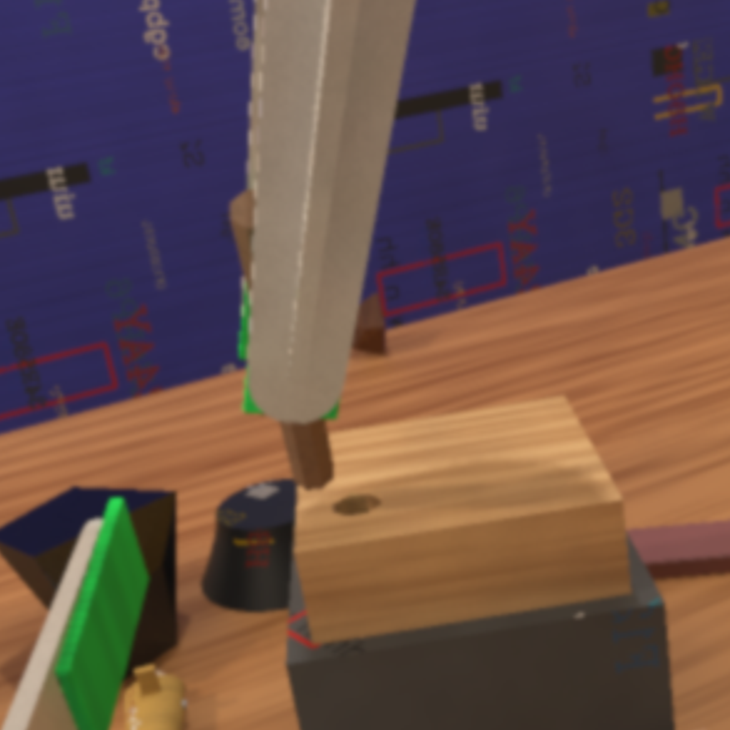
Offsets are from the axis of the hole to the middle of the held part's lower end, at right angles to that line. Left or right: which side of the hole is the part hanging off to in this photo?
left

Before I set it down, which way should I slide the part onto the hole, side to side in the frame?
Right

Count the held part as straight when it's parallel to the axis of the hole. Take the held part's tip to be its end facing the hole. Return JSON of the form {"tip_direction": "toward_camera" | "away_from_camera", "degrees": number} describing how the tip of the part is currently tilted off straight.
{"tip_direction": "away_from_camera", "degrees": 34}

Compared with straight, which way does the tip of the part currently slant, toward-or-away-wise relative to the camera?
Away from the camera

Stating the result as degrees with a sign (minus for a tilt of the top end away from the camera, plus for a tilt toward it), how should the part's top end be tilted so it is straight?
-34°
